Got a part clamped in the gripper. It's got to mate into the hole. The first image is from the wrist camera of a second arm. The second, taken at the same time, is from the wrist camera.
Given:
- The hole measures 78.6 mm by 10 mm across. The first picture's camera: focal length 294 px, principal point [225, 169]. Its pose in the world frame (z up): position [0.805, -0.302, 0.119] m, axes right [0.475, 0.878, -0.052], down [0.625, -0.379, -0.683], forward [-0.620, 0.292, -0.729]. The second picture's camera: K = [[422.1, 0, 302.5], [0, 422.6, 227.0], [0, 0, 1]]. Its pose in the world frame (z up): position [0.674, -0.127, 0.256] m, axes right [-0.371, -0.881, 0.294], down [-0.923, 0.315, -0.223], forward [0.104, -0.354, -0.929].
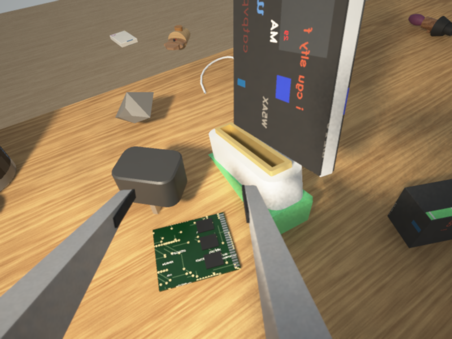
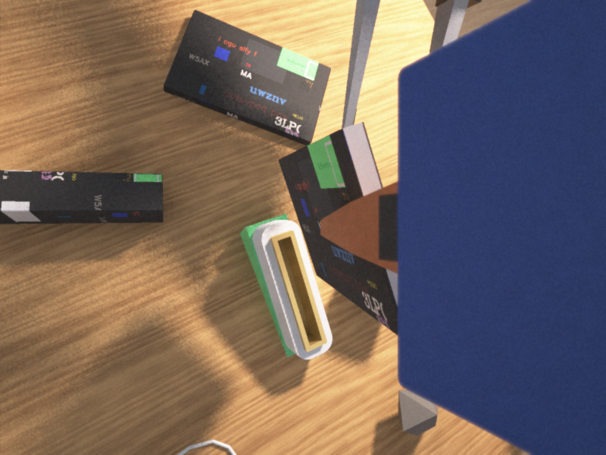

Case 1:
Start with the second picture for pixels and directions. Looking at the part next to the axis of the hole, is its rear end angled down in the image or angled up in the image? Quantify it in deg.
Down, 5°
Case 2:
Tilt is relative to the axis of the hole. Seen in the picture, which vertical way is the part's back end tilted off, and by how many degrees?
Down, 5°
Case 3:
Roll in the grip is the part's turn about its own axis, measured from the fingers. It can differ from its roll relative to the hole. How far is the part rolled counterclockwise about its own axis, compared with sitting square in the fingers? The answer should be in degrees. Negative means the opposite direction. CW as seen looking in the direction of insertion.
21
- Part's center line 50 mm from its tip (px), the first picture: [281, 48]
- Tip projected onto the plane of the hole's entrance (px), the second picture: [290, 216]
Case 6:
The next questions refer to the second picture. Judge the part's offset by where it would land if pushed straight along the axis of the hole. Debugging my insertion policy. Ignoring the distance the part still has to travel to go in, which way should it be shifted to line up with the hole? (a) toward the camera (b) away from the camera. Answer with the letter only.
b
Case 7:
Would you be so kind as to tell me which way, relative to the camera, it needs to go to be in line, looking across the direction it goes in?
Away from the camera
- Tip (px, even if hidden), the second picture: [304, 216]
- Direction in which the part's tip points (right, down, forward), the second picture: [-0.22, -0.08, 0.97]
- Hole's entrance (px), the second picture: [300, 291]
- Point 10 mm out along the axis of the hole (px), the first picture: [246, 130]
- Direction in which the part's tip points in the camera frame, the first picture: [0.02, 0.87, 0.49]
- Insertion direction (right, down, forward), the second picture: [-0.38, -0.02, 0.93]
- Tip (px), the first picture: [275, 144]
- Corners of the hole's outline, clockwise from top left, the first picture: [219, 128], [229, 124], [285, 161], [272, 167]
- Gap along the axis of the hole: 23.9 mm
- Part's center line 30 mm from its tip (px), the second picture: [315, 219]
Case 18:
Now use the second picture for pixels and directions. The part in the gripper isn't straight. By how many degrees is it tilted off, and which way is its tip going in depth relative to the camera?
9°, tip away from the camera
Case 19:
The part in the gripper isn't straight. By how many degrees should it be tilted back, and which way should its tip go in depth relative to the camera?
9°, tip toward the camera
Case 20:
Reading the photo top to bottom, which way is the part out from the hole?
Toward the top
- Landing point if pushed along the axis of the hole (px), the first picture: [278, 179]
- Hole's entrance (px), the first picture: [247, 142]
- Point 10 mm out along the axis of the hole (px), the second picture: [305, 294]
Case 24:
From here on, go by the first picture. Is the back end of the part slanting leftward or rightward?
It slants rightward.
